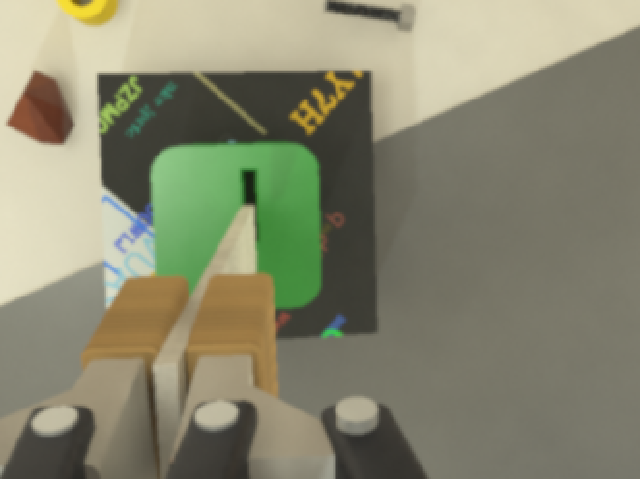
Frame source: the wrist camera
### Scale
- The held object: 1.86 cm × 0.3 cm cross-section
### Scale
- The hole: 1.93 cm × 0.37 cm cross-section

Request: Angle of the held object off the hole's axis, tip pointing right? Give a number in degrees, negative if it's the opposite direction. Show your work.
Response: Tip at (249, 242)
50 mm back along its center line: (220, 310)
If it were straight, that would be at (246, 279)
The difference has a component of 26.6 px left
At about 5.48 px/mm, that's 26.6 / 5.48 = 4.9 mm
Its back end leans asin(4.9 / 50) = 6° that way, so its tip points right
Final answer: 6

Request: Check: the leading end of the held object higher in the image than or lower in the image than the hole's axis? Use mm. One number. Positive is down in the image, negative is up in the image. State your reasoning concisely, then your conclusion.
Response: Tip at (249, 242), hole at (250, 205)
Gap along the axis ≈ 13.5 mm
Pushed straight in, it lands at (249, 235)
Its miss has a component of 29.3 px down in the image
Scale that way ≈ 3.73 px/mm
Offset = 29.3 / 3.73 = 7.9 mm
Final answer: 7.9

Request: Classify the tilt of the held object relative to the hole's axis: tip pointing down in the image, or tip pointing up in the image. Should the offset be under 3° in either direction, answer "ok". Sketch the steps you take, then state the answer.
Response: Tip at (249, 242)
50 mm back along its center line: (220, 310)
If it were straight, that would be at (246, 279)
The difference has a component of 31.5 px down in the image
At about 5.34 px/mm, that's 31.5 / 5.34 = 5.9 mm
Its back end leans asin(5.9 / 50) = 7° that way, so its tip points up in the image
Final answer: Up

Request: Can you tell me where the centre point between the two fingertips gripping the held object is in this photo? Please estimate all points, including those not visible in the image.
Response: (203, 345)

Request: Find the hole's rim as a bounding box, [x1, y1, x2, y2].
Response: [241, 169, 258, 242]

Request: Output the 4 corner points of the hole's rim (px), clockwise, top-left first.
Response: (241, 170), (255, 169), (258, 241), (244, 242)

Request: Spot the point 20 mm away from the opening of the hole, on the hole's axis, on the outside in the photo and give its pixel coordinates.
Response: (249, 213)

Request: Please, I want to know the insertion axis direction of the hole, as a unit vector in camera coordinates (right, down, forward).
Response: [-0.14, -0.06, 0.99]

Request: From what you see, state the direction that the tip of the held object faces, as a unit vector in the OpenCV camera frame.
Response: [-0.04, -0.17, 0.98]

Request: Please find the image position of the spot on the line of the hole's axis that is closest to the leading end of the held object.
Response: (249, 210)
